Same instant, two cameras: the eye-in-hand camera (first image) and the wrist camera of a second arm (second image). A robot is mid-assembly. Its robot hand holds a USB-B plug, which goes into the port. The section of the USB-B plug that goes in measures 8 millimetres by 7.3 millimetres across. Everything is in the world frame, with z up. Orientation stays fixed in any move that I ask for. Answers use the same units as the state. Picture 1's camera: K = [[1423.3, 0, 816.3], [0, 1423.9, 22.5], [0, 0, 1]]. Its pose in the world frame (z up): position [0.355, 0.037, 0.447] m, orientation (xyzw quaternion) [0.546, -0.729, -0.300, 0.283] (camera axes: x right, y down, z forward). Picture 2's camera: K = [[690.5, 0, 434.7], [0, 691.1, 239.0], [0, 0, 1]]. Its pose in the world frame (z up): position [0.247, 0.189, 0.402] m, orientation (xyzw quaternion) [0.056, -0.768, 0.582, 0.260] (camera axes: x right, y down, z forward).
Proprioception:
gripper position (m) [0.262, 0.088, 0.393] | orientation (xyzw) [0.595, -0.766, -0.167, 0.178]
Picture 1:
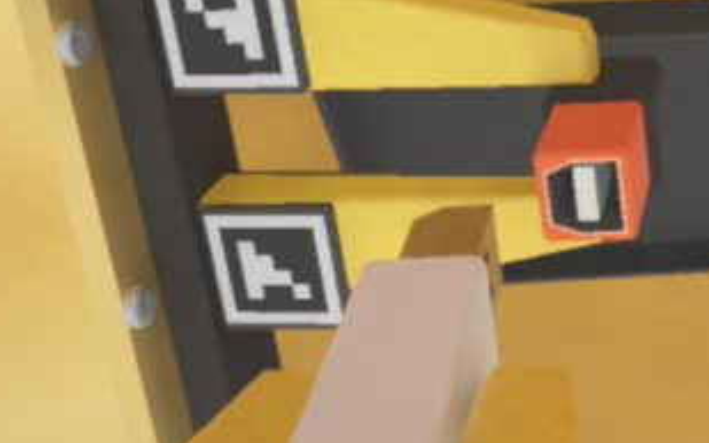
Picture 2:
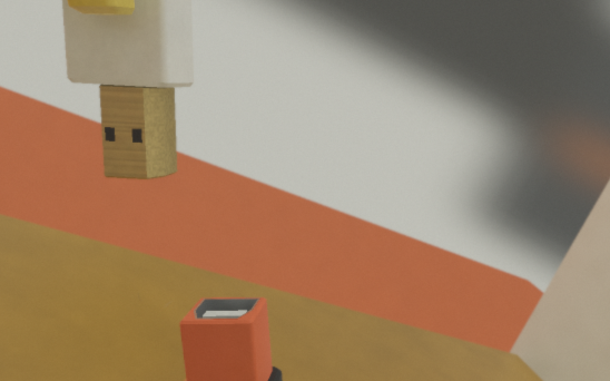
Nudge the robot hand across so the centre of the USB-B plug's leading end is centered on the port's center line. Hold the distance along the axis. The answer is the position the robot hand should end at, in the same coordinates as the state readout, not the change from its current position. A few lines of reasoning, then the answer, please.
Now at [0.262, 0.088, 0.393]
Move by [-0.008, -0.006, 0.004]
x: 0.262 - 0.008 = 0.254
y: 0.088 - 0.006 = 0.082
z: 0.393 + 0.004 = 0.397
Answer: [0.254, 0.082, 0.397]

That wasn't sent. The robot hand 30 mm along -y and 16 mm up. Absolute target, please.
[0.262, 0.058, 0.409]
